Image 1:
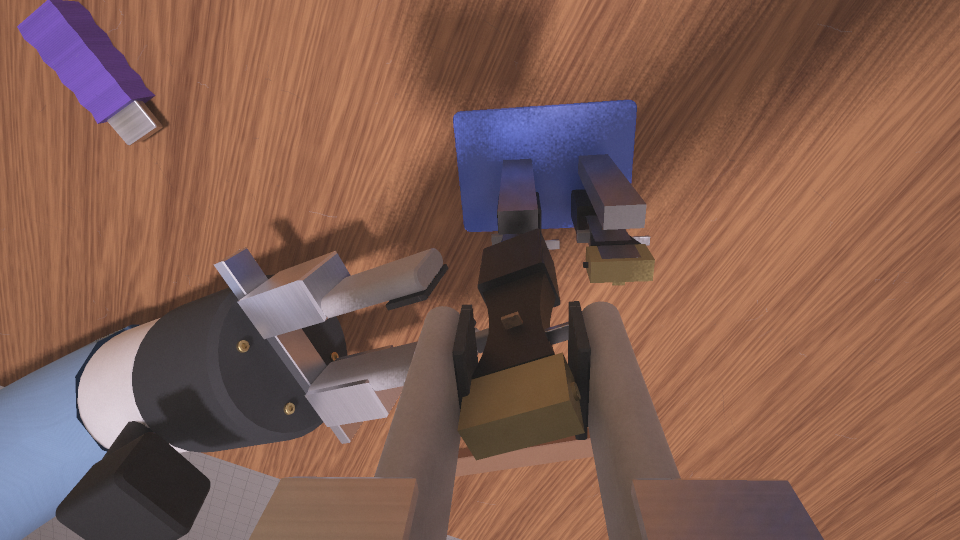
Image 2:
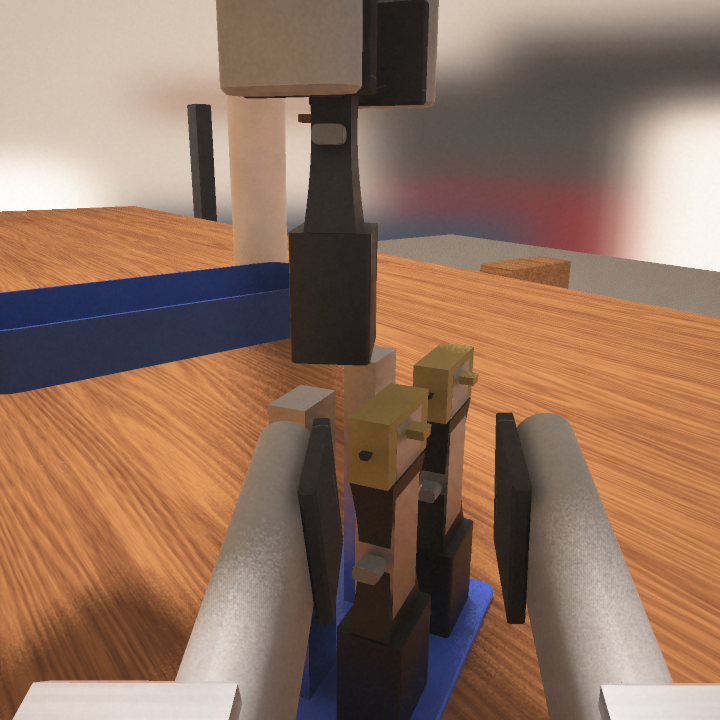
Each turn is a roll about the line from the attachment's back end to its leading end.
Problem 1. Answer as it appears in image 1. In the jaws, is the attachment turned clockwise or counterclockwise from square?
Counterclockwise
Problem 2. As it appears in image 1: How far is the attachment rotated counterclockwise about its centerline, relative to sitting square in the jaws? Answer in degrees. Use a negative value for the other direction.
19.6
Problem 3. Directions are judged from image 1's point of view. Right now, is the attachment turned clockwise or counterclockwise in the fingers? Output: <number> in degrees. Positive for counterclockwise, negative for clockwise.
19.6
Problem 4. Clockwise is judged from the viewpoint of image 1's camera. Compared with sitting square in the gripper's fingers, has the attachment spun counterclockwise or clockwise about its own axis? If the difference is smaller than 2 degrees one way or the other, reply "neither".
Counterclockwise
